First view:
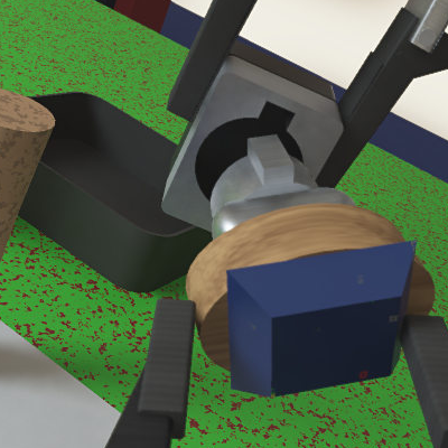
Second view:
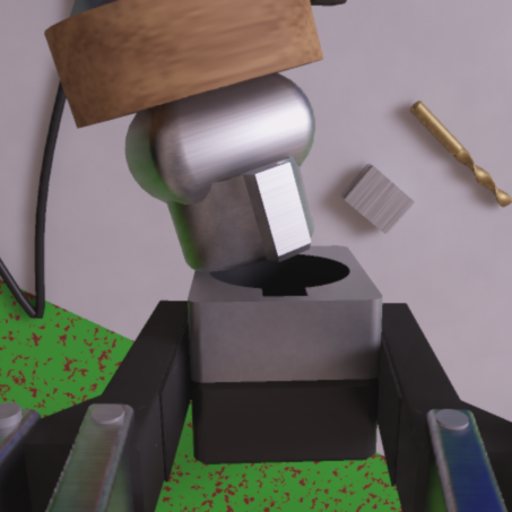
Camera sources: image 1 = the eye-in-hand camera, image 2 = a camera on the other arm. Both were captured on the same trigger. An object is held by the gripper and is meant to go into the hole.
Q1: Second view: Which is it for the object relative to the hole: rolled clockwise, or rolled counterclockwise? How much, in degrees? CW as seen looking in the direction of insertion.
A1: Counterclockwise, 27 deg

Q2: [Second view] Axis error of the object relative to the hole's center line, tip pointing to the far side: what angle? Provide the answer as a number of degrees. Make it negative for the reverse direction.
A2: 1

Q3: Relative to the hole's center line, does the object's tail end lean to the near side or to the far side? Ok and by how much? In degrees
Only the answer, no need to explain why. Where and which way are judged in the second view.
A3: Near side, 1 deg

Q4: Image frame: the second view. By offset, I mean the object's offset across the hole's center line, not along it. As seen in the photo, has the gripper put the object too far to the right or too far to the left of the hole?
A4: It has put it too far to the left.

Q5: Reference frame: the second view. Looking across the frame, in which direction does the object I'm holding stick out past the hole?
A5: To the left.

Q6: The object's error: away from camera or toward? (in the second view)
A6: Away from the camera.

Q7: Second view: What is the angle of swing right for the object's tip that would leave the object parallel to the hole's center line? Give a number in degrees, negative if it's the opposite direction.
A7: -15

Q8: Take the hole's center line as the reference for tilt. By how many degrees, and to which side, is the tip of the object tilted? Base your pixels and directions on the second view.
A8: 15° to the right
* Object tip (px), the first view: (261, 196)
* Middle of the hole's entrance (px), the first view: (249, 169)
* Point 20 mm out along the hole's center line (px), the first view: (248, 201)
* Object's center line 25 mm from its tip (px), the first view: (285, 247)
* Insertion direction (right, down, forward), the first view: [0.06, -0.51, 0.86]
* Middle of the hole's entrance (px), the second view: (279, 269)
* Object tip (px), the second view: (251, 247)
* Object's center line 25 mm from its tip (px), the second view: (219, 137)
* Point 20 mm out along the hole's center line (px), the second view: (279, 176)
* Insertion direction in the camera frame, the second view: [0.00, 0.97, 0.25]
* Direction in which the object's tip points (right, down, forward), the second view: [0.27, 0.93, 0.26]
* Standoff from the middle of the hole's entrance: 3.8 mm
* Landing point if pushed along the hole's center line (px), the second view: (251, 264)
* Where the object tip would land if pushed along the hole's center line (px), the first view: (261, 190)

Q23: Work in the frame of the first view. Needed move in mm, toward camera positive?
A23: 6.6 mm
